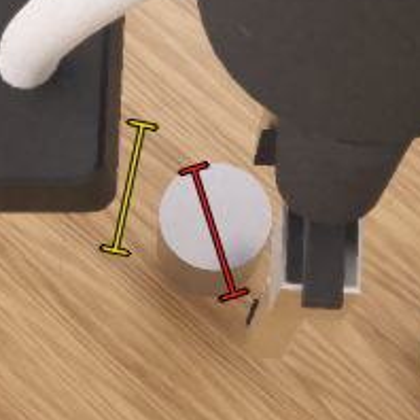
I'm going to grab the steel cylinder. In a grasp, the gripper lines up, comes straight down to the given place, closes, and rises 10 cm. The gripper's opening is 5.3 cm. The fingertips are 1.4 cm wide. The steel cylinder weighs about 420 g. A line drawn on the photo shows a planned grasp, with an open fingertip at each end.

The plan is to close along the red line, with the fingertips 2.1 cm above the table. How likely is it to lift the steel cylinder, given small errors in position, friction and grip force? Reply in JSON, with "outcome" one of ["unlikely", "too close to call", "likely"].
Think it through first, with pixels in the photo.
Open fingertips: [193, 168] and [233, 294]
Way in: clear.
The fingers overlap it by 1.7 cm from their tips.
Width at the pads: 4.1 cm
Once gripped, the pads press on it head-on.
Weight: about 420 g
Center of mass: [212, 231], 0.0 cm horizontally from the middle of where it's gripped
The pads can hold that.
Answer: {"outcome": "likely"}
